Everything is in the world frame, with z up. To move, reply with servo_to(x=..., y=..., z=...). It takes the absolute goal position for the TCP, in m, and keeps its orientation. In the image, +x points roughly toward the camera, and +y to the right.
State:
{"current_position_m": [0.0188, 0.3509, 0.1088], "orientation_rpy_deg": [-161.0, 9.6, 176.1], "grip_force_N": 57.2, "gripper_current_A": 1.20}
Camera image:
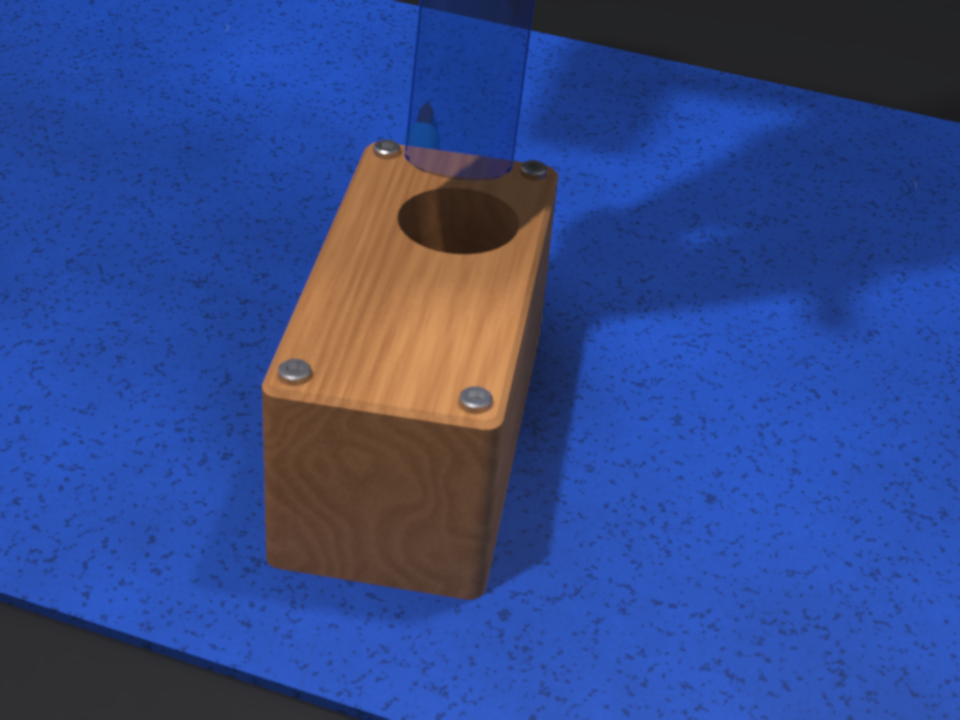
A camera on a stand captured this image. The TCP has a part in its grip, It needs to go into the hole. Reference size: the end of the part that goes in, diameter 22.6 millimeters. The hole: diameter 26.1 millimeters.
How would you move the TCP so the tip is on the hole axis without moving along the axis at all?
servo_to(x=0.0176, y=0.3517, z=0.1088)

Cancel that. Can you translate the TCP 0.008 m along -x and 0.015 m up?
servo_to(x=0.0108, y=0.3509, z=0.1238)
